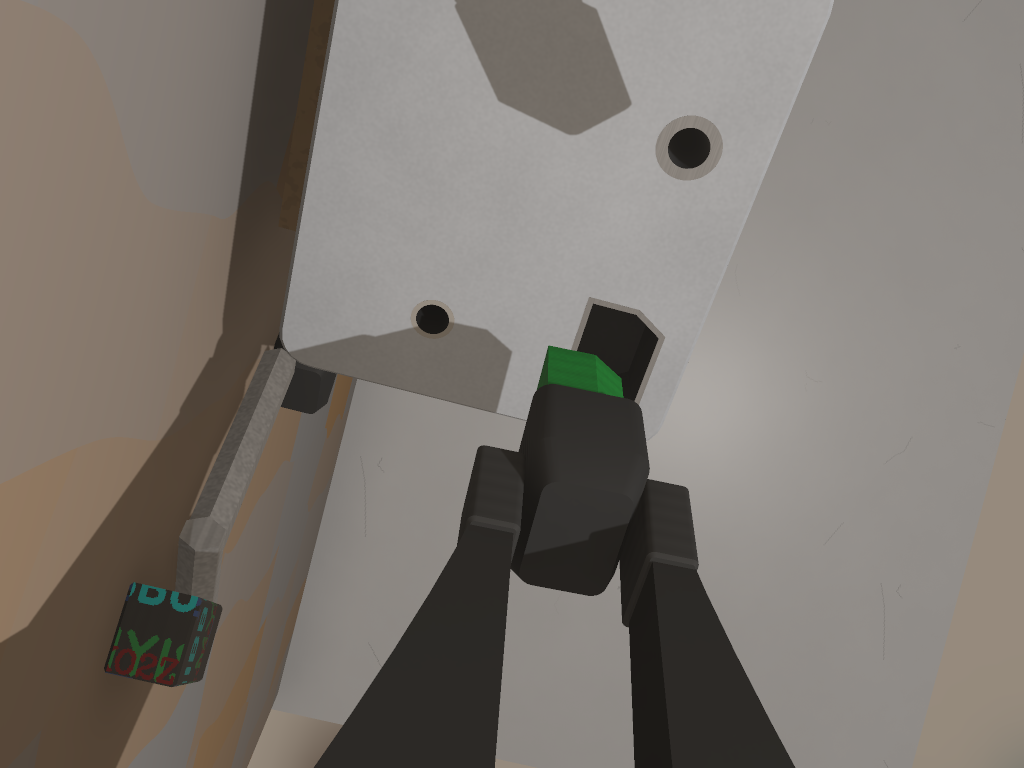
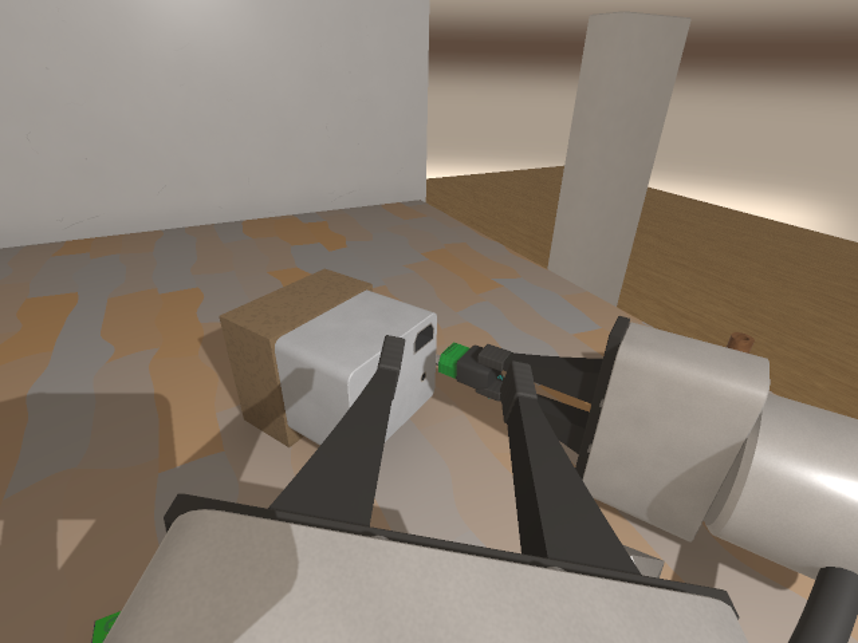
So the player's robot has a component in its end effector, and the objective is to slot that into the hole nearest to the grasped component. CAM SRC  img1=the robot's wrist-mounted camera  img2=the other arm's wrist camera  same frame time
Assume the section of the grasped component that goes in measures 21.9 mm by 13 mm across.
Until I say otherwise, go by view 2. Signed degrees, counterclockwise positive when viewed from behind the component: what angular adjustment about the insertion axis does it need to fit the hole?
-2.8
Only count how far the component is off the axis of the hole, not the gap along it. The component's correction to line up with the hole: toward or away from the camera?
Toward
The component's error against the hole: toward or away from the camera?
Away
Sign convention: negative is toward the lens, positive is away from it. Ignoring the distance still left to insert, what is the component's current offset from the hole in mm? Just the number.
4.3
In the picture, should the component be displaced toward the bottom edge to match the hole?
No
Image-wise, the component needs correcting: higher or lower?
Higher
